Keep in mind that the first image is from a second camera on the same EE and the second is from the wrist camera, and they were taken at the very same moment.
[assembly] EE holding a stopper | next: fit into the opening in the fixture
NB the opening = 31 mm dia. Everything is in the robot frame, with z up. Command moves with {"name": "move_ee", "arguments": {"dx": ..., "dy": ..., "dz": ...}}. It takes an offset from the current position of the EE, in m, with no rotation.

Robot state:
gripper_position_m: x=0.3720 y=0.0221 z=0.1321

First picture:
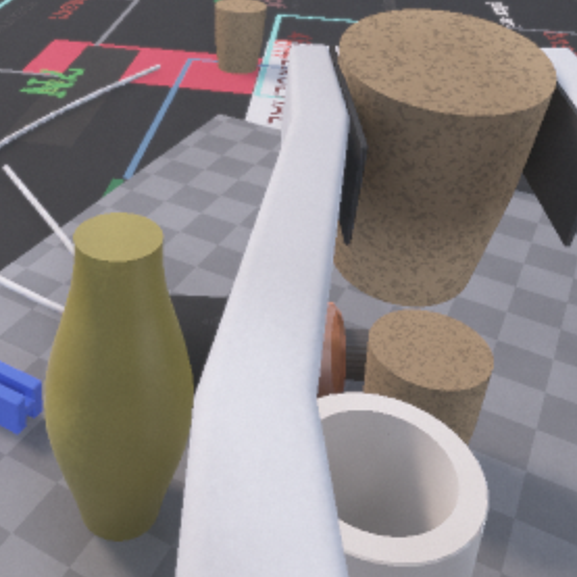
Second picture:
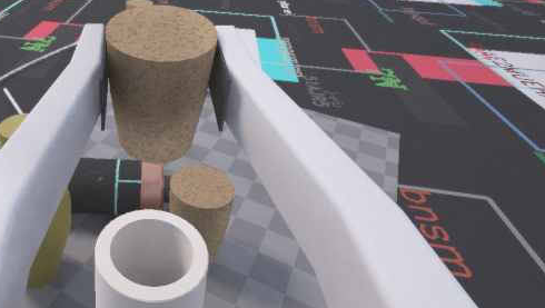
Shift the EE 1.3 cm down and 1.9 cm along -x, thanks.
{"name": "move_ee", "arguments": {"dx": -0.0190, "dy": 0.0000, "dz": -0.0130}}
